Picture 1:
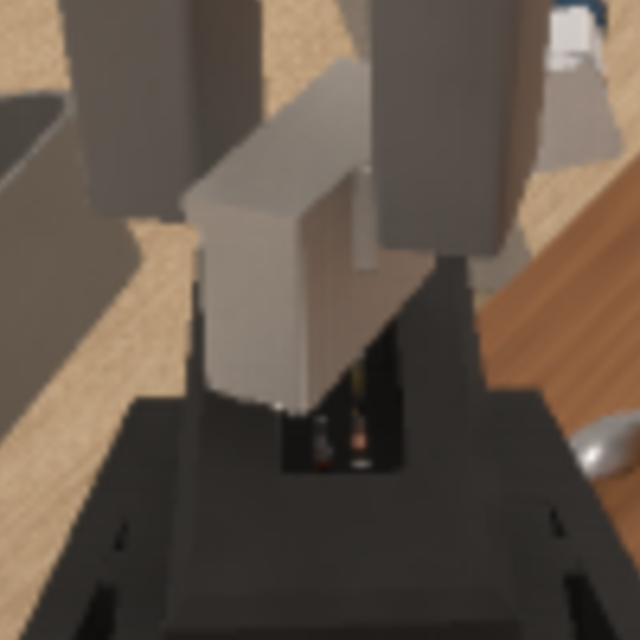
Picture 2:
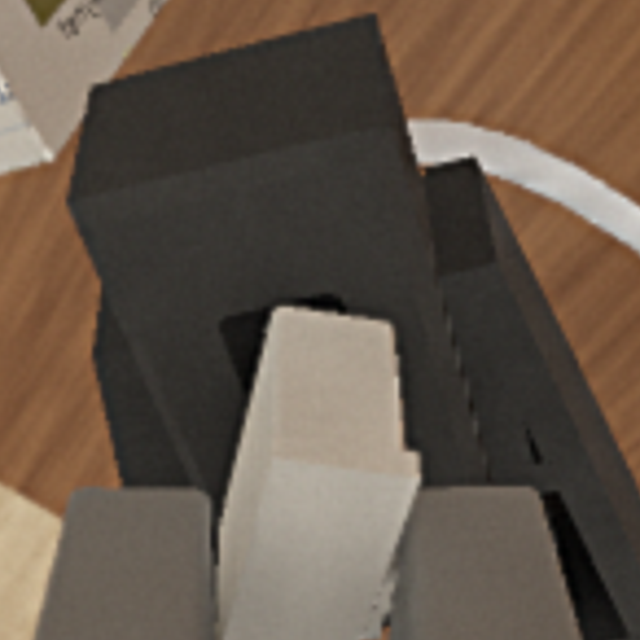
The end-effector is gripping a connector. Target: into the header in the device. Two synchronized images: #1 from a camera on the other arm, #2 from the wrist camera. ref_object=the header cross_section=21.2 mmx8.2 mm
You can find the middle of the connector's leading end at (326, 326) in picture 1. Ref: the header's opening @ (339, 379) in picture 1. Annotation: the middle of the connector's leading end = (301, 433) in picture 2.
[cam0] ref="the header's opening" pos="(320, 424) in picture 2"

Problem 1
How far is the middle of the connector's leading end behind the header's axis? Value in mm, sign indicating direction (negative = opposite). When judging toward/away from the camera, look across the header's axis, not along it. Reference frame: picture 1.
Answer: 2.1
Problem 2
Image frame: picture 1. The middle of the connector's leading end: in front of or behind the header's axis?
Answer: Behind
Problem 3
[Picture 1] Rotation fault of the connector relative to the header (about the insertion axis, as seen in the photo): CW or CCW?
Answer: CW
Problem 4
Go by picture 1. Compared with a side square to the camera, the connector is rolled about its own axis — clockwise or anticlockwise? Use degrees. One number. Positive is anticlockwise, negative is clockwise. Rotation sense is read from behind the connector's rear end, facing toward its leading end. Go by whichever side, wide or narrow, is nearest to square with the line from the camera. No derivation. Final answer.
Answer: -27.4
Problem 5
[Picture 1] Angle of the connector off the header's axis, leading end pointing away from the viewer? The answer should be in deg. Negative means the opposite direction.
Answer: 0.0
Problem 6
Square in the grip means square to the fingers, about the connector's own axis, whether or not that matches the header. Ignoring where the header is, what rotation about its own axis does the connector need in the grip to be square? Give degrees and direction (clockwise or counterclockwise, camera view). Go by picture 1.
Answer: 11.1° counterclockwise
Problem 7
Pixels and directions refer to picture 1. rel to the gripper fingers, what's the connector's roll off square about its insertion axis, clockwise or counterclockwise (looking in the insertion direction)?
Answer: clockwise
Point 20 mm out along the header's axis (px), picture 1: (331, 108)
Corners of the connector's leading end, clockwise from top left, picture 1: (343, 245), (438, 266), (306, 419), (202, 391)
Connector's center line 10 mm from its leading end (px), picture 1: (322, 193)
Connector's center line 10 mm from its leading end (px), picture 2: (303, 546)
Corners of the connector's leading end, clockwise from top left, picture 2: (274, 301), (395, 320), (323, 546), (217, 532)
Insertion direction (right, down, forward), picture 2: [0.00, -0.59, 0.80]
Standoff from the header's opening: 2.8 mm
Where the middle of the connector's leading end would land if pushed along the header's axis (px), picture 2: (300, 404)
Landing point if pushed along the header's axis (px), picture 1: (327, 362)
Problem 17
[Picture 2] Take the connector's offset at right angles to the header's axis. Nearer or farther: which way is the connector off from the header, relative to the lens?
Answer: Nearer
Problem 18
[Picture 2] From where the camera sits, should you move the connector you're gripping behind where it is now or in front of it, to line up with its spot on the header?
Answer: Behind
